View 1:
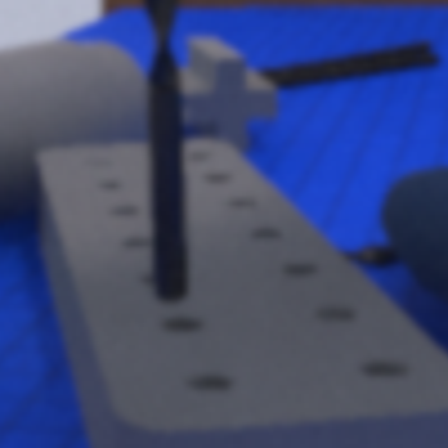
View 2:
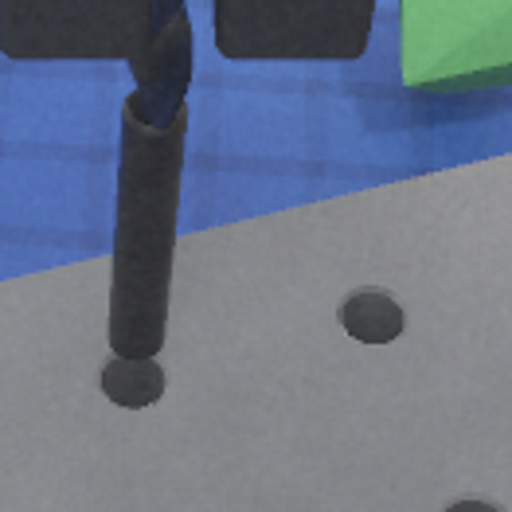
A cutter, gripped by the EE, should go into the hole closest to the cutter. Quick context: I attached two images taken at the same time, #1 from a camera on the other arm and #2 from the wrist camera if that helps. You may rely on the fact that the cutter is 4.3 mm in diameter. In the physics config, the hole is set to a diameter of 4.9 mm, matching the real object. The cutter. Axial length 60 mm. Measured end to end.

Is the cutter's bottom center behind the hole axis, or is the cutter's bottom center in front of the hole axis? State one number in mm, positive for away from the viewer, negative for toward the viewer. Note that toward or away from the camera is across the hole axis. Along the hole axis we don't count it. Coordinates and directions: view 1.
0
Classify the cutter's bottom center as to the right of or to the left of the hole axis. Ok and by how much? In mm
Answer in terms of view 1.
left, 1 mm
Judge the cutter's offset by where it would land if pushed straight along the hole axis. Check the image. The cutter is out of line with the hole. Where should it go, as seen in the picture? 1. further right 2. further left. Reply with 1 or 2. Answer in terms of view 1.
1
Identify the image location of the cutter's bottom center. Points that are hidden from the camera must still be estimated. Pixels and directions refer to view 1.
(171, 297)
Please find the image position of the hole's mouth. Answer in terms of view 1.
(182, 324)
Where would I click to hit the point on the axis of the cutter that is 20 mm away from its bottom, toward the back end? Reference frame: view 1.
(166, 139)
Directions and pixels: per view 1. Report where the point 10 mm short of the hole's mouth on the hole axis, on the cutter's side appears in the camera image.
(179, 245)
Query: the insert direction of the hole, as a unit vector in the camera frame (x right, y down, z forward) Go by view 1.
[0.04, 0.99, 0.10]
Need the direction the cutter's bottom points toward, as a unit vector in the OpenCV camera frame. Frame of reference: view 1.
[0.04, 0.99, 0.10]
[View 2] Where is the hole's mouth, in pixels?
(133, 378)
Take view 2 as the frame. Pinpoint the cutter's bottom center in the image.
(135, 339)
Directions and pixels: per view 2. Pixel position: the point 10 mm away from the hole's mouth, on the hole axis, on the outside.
(139, 301)
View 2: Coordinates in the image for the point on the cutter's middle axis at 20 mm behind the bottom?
(150, 172)
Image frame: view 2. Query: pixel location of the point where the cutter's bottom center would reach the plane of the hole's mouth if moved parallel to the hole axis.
(133, 364)
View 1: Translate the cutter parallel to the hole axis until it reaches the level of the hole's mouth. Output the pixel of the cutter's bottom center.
(172, 323)
